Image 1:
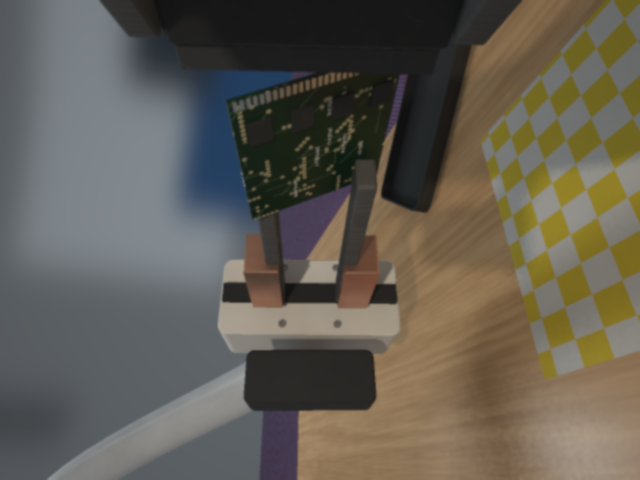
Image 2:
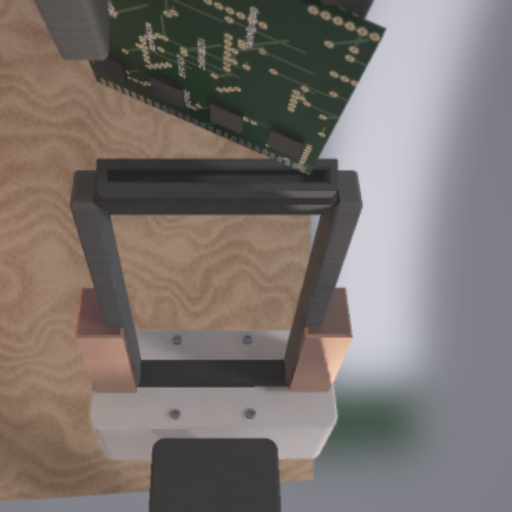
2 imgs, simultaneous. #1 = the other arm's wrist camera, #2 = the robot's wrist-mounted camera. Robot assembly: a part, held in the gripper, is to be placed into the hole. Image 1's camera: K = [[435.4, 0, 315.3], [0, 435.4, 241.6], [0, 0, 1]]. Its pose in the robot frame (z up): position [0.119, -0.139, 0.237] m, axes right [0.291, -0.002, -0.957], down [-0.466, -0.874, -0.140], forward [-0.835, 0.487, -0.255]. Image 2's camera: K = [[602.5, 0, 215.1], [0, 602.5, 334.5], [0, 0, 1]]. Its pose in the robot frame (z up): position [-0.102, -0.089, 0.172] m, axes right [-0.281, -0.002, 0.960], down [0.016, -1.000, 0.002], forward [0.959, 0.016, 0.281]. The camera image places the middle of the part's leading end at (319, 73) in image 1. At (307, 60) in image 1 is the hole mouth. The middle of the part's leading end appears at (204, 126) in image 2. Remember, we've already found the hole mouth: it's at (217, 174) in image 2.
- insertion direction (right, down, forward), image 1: [0.03, -0.49, -0.87]
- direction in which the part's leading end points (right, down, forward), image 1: [0.02, -0.47, -0.88]
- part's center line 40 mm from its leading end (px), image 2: (201, 38)
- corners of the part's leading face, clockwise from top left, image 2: (103, 78), (308, 168), (306, 174), (100, 84)
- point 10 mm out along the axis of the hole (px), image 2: (218, 163)
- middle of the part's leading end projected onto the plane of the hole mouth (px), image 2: (204, 141)
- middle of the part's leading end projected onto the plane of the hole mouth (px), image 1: (320, 38)

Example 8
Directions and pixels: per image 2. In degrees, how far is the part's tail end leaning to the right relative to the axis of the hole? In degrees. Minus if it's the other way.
-1

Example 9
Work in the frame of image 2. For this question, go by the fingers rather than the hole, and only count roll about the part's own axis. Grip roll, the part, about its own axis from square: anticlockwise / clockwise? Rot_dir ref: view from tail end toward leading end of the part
clockwise

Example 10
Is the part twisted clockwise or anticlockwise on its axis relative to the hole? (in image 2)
clockwise

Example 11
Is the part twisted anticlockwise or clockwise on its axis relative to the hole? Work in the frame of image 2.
clockwise

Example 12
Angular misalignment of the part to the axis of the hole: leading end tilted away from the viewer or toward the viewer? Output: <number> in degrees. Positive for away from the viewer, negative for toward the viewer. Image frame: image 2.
-1

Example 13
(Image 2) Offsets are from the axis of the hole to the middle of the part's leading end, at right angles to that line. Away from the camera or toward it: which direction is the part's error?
Away from the camera.

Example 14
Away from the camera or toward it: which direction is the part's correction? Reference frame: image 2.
Toward the camera.

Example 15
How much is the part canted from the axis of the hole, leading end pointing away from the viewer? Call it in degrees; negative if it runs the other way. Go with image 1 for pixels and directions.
-1
